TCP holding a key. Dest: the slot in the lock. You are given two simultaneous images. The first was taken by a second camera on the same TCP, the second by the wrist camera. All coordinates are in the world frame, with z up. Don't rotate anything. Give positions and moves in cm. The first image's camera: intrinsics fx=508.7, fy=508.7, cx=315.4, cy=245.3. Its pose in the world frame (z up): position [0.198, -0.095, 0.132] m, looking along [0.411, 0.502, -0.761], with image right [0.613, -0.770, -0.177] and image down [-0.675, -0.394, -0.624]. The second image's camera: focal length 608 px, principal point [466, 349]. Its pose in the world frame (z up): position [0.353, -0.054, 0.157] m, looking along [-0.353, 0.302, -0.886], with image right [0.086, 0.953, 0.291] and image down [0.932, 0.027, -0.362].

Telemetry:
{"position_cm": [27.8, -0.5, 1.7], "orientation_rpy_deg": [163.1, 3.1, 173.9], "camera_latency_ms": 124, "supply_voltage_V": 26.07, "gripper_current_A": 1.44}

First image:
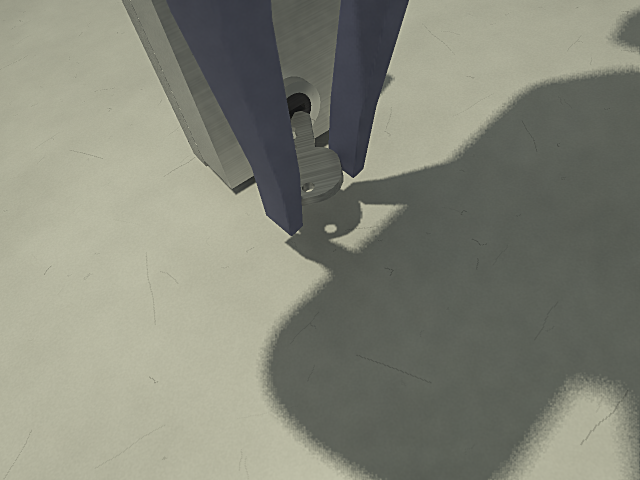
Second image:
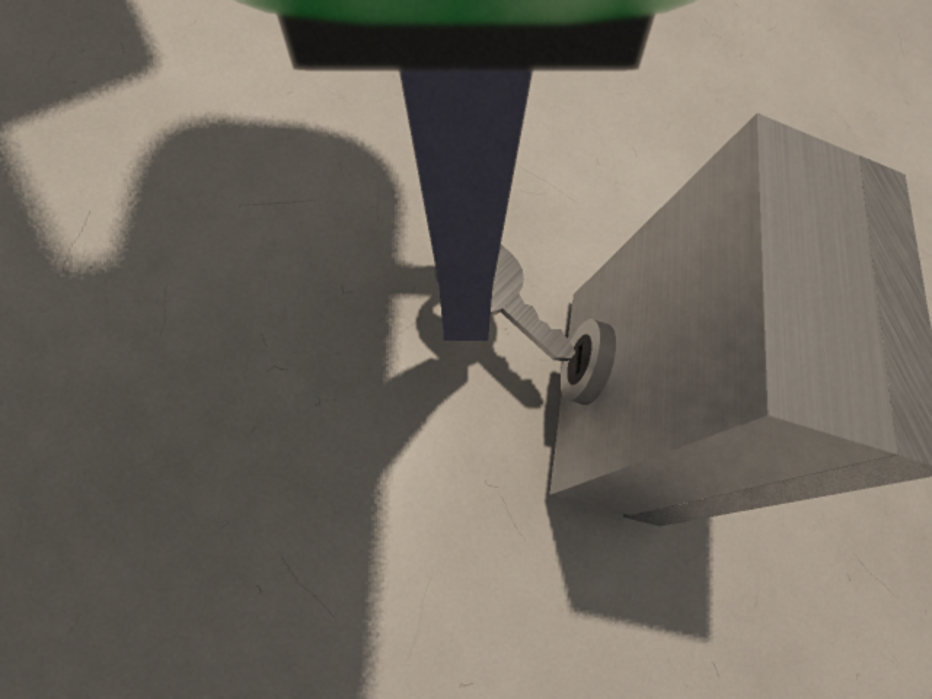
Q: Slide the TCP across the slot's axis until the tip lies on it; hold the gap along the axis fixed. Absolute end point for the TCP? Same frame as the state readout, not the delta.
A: [27.8, -0.5, 1.7]

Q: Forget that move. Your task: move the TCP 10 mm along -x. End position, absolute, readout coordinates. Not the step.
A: [26.8, -0.5, 1.7]
